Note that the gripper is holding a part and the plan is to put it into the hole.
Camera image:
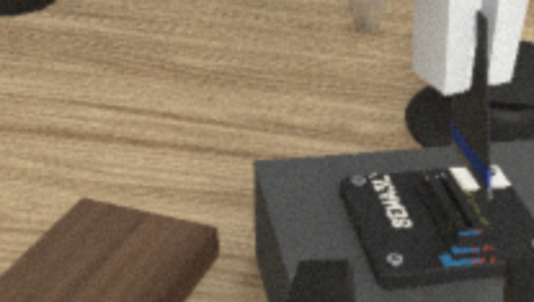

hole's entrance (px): [454, 199]
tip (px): [471, 173]
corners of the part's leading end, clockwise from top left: [453, 150], [456, 149], [492, 198], [488, 199]
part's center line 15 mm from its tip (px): [470, 129]
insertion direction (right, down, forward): [-0.08, 0.80, 0.59]
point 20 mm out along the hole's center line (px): [462, 142]
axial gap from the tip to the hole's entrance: 11 mm
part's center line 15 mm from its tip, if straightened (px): [478, 128]
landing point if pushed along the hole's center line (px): [467, 205]
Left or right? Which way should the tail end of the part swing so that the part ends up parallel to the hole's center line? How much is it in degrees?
9° right
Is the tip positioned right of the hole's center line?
yes
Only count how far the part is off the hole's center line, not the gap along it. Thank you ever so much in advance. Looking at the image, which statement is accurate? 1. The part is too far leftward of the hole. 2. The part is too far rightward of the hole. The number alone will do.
2
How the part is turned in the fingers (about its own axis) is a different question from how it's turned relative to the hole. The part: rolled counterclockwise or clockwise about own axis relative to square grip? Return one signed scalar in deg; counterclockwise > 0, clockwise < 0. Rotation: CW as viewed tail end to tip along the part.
-14
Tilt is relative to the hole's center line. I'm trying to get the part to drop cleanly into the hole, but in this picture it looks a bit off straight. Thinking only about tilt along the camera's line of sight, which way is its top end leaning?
Toward the camera
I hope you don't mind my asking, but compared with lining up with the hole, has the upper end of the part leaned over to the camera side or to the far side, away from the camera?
Camera side
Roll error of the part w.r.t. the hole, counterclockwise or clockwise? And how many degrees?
2° counterclockwise
